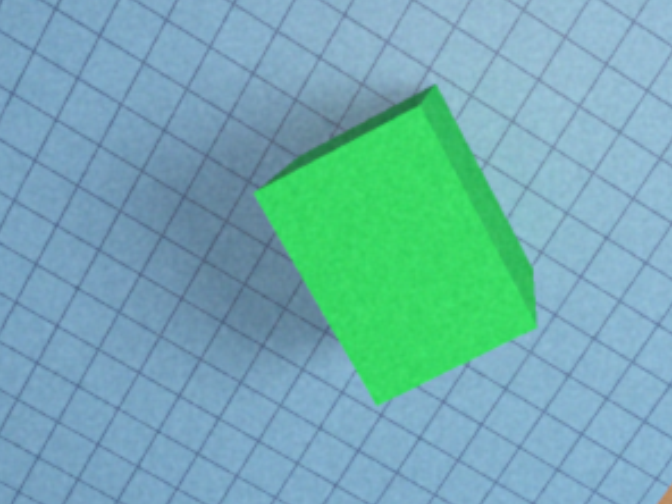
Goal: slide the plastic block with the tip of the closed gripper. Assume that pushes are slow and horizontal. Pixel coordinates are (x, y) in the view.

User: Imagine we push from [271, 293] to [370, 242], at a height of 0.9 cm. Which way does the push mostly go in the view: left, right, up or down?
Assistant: right

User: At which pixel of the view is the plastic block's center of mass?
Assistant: [408, 234]

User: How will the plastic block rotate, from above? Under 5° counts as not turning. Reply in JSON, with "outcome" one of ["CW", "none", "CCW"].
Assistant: {"outcome": "none"}
